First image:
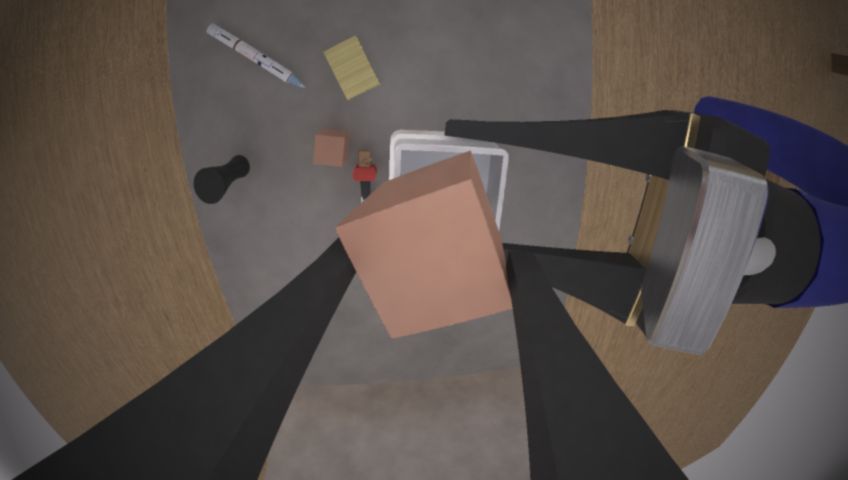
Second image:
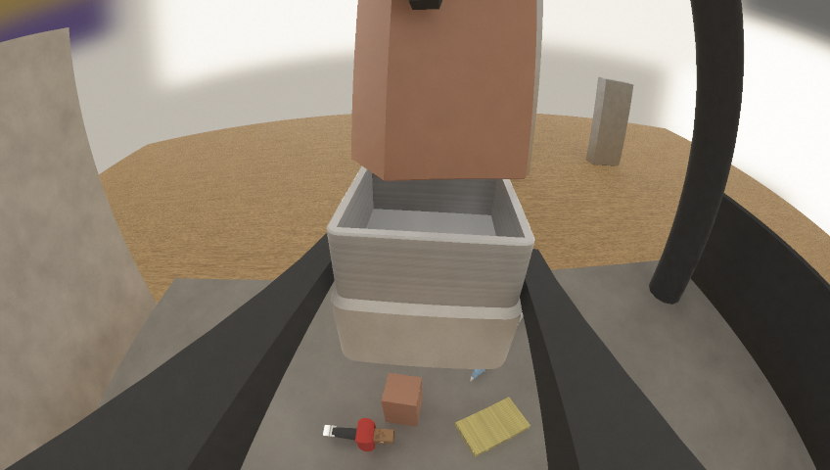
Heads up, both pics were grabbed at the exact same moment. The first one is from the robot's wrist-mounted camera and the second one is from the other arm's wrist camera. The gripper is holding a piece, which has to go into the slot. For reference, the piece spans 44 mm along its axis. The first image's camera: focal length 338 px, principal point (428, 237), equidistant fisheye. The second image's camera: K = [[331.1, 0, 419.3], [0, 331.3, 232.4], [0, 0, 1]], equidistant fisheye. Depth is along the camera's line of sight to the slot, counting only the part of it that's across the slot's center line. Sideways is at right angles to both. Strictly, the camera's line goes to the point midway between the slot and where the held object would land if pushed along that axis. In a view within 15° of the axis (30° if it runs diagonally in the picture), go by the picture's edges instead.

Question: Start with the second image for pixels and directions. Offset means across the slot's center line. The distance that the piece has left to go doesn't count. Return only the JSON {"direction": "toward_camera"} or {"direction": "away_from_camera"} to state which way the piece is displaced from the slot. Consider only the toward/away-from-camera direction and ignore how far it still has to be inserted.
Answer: {"direction": "away_from_camera"}
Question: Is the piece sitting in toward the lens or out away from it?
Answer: out
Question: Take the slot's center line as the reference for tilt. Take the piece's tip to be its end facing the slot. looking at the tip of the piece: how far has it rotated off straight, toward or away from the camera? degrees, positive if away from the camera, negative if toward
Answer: -13°
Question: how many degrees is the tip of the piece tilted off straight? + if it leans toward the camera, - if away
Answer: +13°
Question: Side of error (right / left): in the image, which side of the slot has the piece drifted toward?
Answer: Left
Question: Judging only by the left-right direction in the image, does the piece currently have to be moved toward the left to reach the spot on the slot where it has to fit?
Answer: No
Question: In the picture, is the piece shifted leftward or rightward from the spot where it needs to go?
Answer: It's shifted leftward.
